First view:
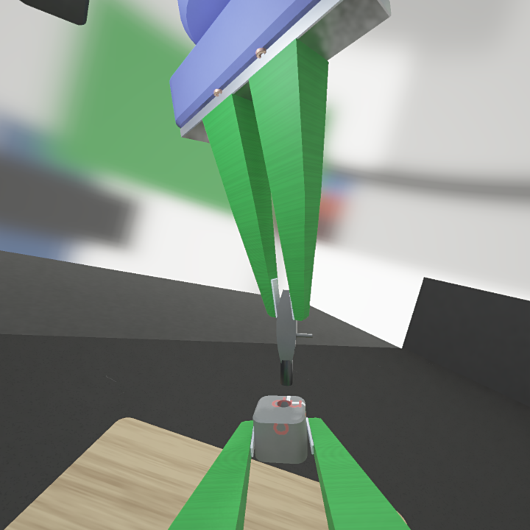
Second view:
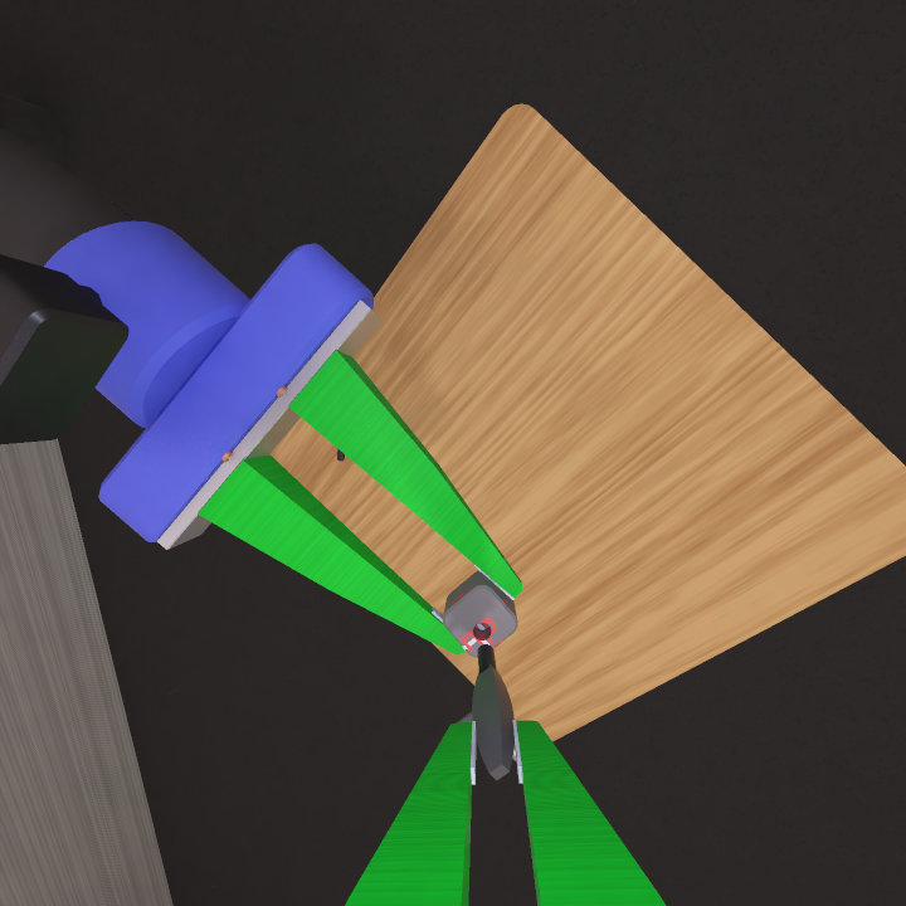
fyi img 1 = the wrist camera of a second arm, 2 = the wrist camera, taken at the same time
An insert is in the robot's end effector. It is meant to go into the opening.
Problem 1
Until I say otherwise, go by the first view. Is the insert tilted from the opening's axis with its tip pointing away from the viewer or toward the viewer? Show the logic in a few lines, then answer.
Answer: If it were straight, the insert would be seen about 65° from end-on
It's seen about 75° from end-on
Its tail end leans 75 - 65 = 10° away from the viewer, so its tip points toward the viewer
Answer: toward
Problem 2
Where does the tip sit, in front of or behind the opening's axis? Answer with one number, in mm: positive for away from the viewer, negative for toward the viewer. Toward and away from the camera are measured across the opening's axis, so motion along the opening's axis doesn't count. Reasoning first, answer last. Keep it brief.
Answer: The first view: tip at (286, 384), opening at (284, 403)
The second view: tip at (485, 651), opening at (482, 631)
Let g be the gap along the axis, d the offset away from the first view's camera, and s the offset to the right in the first view
s ≈ 1.9 mm
In the first view it looks 8.8 mm out along the axis: 0.88 g + 0.47 d = 8.8
In the second view it looks 1.2 mm across the axis (right is positive): 0.73 d - 0.68 s = 1.2
Solving: g = 8.2 mm, d = 3.4 mm
Answer: 3.4
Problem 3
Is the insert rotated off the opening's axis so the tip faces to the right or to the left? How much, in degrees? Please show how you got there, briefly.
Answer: Tip at (286, 384)
30 mm back along its center line: (286, 325)
If it were straight, that would be at (282, 327)
The difference has a component of 4.6 px to the right
At about 1.86 px/mm, that's 4.6 / 1.86 = 2.5 mm
Its tail end leans asin(2.5 / 30) = 5° that way, so its tip points to the left
Answer: left, 5°
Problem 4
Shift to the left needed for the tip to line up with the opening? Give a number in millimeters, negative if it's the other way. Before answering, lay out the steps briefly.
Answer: Tip at (286, 384), opening at (284, 403)
Gap along the axis ≈ 8.2 mm
Pushed straight in, it lands at (287, 399)
Its miss has a component of 3.6 px to the right
Scale that way ≈ 1.92 px/mm
Offset = 3.6 / 1.92 = 1.9 mm
Answer: 1.9
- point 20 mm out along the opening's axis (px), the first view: (281, 364)
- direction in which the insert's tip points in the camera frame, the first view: [-0.02, 0.99, -0.17]
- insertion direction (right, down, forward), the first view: [0.07, 1.00, -0.01]
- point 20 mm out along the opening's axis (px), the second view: (482, 658)
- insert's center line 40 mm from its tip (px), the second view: (495, 742)
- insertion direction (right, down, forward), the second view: [0.05, -0.06, 1.00]
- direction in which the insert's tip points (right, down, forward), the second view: [-0.01, -0.23, 0.97]
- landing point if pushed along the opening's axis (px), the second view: (485, 640)
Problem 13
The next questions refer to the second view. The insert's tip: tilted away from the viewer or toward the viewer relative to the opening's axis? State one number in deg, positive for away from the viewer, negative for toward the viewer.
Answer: -10
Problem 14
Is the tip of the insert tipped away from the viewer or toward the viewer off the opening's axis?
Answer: toward
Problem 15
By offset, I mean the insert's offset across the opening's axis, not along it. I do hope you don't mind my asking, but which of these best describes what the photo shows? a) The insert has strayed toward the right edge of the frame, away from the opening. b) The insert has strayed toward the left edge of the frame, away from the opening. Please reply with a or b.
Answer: a
